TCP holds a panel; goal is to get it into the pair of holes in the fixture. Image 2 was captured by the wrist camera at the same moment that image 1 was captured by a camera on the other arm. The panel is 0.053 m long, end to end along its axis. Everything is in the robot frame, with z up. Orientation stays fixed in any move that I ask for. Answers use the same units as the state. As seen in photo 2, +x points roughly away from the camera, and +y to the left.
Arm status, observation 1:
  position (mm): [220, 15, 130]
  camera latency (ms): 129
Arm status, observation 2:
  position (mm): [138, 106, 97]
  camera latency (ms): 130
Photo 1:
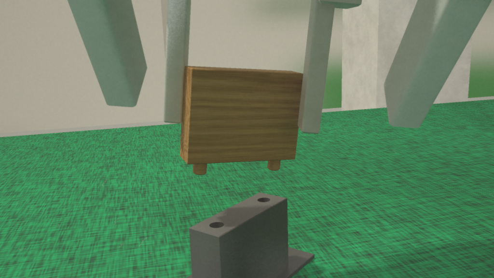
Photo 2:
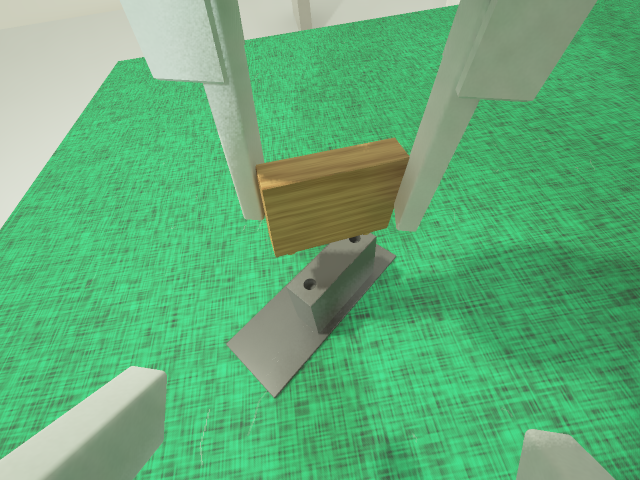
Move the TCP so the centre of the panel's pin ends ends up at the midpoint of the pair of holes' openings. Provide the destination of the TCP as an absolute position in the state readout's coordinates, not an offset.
[141, 105, 73]
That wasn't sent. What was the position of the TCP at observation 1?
[220, 15, 130]
